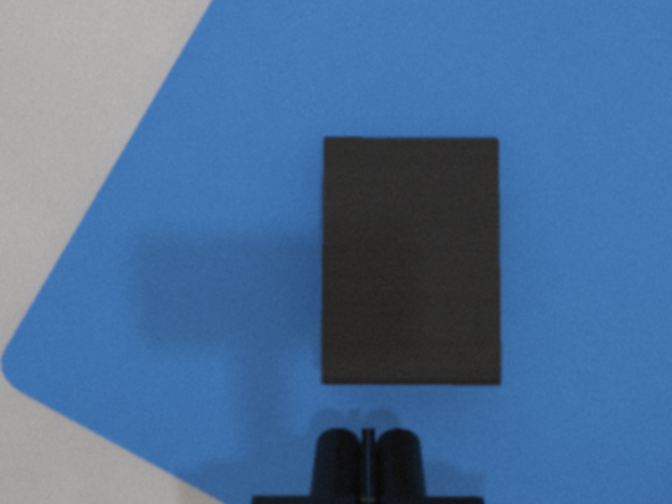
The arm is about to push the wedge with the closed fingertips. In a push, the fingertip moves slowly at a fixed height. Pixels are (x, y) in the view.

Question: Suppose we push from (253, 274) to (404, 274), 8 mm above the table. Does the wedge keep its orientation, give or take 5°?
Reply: Yes
